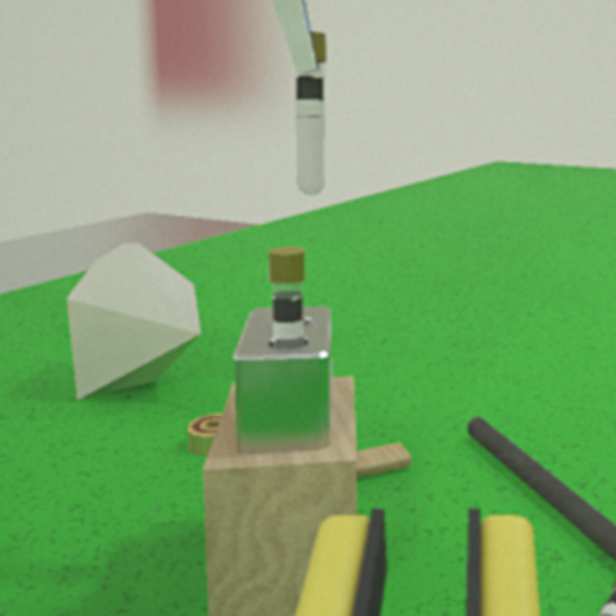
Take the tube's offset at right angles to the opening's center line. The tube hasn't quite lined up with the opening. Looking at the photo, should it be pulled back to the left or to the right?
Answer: It should be pulled back to the left.
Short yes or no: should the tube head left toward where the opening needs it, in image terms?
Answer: Yes
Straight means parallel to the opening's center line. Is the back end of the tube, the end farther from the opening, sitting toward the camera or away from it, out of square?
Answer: Away from it
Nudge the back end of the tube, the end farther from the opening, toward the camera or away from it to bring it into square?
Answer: Toward the camera
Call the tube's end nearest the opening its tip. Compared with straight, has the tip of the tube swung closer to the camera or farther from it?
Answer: closer
